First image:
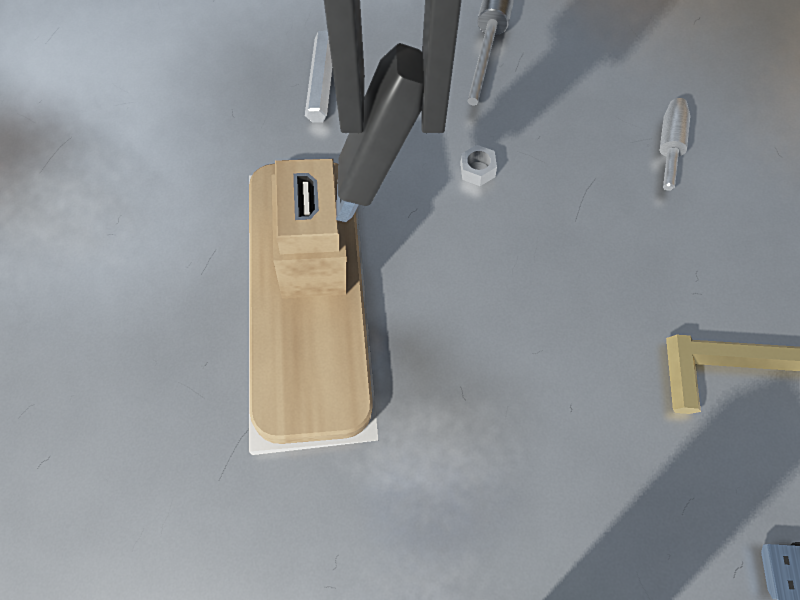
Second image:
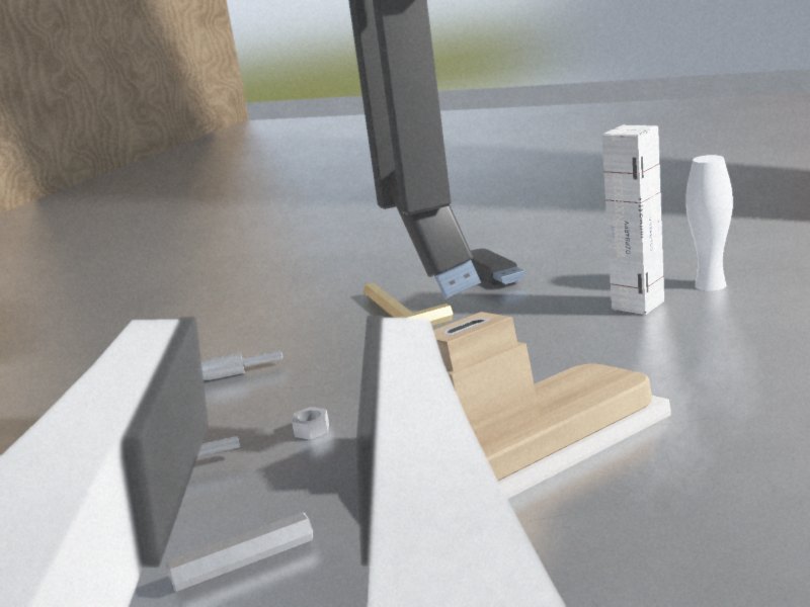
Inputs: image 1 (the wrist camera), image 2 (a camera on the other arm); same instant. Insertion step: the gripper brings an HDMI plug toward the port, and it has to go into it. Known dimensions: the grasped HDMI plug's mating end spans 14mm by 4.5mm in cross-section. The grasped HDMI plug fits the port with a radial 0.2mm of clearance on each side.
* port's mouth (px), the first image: [306, 195]
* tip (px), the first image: [344, 202]
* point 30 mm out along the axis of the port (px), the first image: [299, 125]
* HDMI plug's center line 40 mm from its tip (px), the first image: [397, 90]
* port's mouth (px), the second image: [464, 326]
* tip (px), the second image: [462, 291]
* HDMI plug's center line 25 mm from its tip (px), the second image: [432, 225]
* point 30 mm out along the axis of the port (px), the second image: [447, 240]
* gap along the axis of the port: 9 mm
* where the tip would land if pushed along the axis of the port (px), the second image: [466, 315]
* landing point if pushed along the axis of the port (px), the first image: [344, 219]
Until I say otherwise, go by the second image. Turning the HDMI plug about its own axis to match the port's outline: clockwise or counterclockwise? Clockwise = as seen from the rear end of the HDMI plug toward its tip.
counterclockwise
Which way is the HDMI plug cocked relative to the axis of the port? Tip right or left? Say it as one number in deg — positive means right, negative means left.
13
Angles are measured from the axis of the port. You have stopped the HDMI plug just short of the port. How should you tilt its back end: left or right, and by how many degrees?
Right, 13°
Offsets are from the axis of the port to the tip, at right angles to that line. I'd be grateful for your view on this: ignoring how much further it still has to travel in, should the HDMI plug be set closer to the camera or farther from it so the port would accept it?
closer
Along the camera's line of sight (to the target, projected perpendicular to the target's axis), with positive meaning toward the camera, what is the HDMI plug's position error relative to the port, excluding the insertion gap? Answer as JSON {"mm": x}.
{"mm": -14}
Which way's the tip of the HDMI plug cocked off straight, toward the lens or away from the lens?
Toward
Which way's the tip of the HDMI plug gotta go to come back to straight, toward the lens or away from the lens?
Away
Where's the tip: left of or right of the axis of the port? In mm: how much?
right, 1 mm
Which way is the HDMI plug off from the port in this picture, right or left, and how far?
Right, 1 mm
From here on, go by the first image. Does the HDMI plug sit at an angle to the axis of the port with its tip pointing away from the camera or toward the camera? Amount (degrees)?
toward, 5°
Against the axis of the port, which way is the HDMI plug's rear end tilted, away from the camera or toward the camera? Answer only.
away
